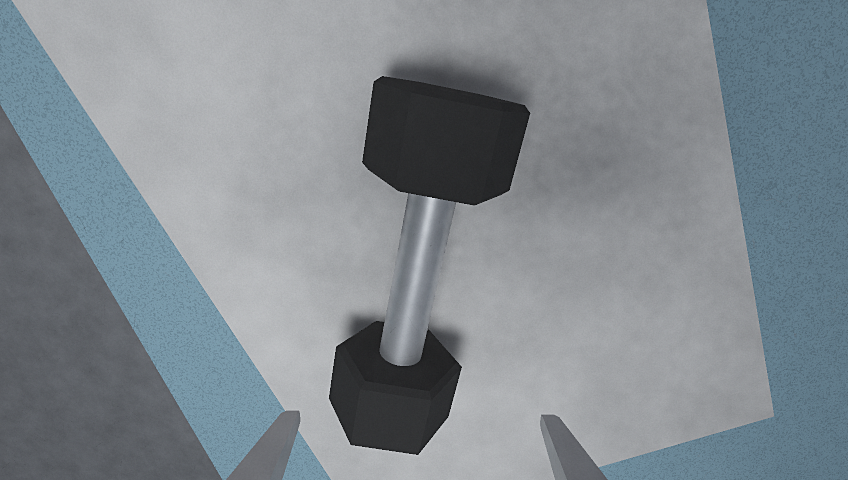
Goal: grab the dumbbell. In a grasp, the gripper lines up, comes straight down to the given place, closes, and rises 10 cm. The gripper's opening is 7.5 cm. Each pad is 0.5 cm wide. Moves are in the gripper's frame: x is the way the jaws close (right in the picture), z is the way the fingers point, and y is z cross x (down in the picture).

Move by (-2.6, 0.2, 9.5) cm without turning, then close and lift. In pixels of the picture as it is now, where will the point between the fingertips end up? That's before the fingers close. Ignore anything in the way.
(371, 282)

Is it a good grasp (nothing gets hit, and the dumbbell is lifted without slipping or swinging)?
No.

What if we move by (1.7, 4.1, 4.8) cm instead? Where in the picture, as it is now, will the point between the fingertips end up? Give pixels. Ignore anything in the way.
(458, 410)

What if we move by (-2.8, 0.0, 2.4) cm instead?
(345, 368)
